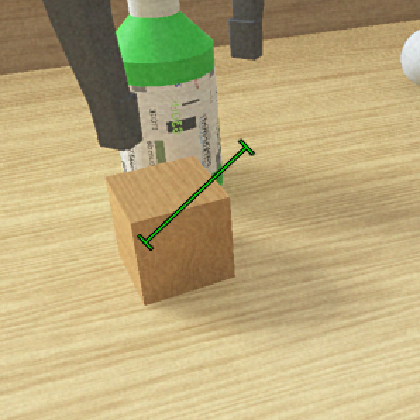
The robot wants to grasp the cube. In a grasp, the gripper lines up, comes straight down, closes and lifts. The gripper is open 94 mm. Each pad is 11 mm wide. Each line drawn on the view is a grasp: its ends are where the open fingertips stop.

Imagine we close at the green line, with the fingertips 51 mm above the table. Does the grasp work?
No
